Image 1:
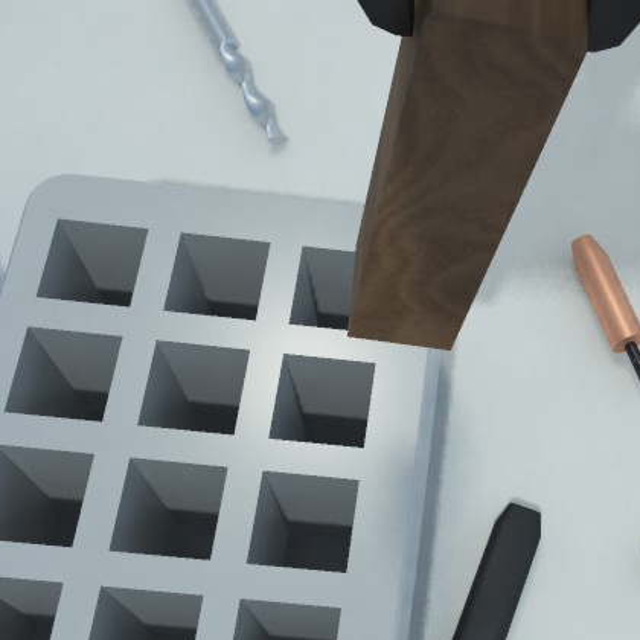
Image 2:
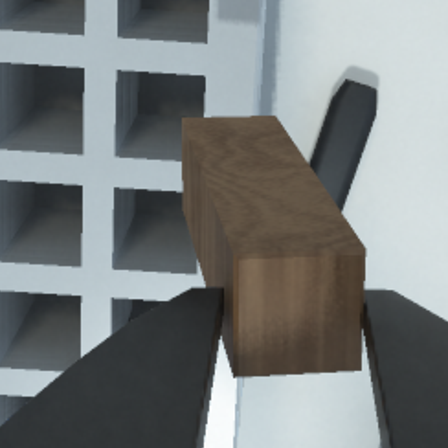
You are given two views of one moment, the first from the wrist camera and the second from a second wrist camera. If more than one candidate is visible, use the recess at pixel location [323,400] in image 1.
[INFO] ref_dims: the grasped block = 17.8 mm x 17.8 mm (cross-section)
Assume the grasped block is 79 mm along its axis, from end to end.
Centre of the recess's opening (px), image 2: (159, 116)
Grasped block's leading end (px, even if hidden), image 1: (402, 299)
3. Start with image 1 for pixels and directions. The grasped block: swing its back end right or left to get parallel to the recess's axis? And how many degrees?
Left, 9.4°
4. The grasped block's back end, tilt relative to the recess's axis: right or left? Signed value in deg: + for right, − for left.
+9.4
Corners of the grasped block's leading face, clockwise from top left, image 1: (358, 250), (451, 265), (446, 348), (350, 335)
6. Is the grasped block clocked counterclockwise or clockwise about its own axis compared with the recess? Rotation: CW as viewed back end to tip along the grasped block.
Counterclockwise
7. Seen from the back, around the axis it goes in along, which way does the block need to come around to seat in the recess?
Clockwise
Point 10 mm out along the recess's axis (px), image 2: (155, 127)
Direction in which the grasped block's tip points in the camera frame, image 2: [-0.16, -0.35, 0.92]
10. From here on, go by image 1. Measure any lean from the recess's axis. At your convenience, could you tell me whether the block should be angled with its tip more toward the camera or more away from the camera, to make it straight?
Toward
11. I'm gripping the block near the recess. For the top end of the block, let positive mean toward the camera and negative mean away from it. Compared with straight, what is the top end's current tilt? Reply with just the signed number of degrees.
2.6
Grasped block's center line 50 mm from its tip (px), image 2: (267, 245)
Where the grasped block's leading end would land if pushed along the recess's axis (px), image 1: (406, 399)
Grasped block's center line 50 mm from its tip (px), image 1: (458, 127)
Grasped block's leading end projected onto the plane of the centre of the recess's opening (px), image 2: (238, 112)
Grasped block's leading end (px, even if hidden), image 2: (228, 161)
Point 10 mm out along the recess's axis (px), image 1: (318, 380)
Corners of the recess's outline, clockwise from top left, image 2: (116, 69), (205, 75), (202, 162), (114, 157)
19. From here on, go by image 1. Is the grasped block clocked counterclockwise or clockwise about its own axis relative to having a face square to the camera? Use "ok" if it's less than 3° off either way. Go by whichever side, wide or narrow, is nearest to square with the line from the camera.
Counterclockwise
